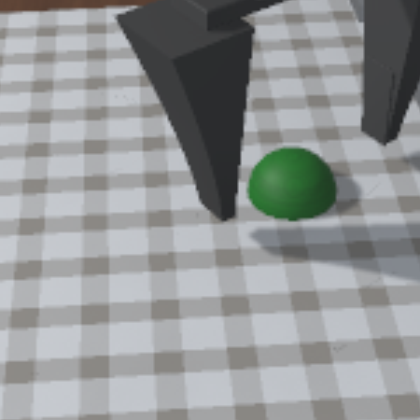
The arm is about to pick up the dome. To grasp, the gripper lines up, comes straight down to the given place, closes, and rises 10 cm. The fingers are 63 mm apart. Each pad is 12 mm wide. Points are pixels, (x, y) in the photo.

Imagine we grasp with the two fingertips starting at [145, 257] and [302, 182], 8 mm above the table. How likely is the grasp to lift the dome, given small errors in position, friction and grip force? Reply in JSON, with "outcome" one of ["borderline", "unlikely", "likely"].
{"outcome": "unlikely"}
